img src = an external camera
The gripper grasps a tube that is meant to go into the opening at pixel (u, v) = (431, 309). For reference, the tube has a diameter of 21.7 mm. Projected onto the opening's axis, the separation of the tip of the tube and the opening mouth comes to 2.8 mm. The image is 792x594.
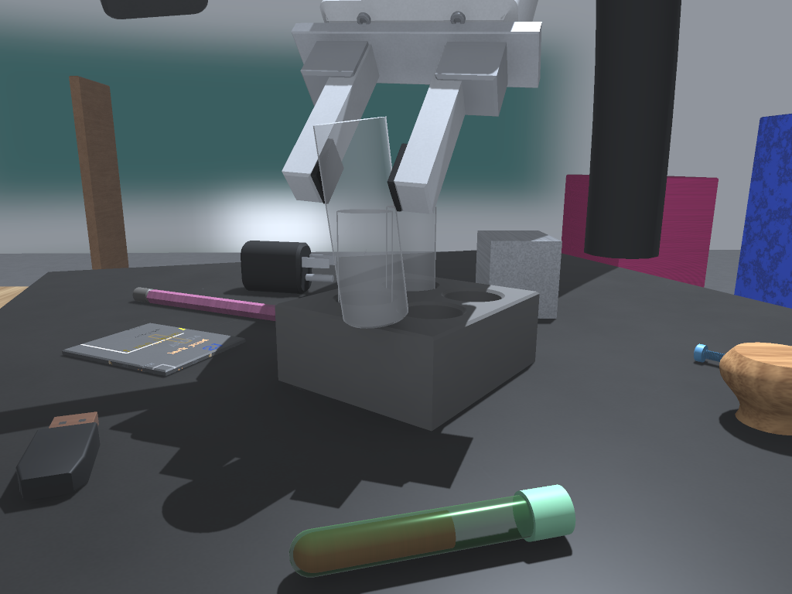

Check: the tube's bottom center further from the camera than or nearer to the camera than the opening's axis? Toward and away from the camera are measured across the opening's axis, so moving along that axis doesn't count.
Nearer
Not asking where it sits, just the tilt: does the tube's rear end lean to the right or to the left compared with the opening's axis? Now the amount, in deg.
Left, 6.8°
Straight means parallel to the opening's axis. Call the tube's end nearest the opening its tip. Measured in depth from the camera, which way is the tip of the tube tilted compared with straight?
Away from the camera
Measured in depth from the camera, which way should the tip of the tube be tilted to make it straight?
Toward the camera
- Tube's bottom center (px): (376, 317)
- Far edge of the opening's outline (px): (429, 301)
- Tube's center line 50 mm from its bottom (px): (355, 162)
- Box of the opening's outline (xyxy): [399, 301, 463, 318]
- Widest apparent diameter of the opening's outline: 64 px
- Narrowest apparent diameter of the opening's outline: 16 px
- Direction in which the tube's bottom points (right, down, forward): [0.11, 0.94, 0.32]
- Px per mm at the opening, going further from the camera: 0.7
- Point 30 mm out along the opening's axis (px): (432, 227)
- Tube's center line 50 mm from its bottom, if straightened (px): (375, 160)
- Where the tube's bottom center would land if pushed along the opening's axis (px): (376, 325)
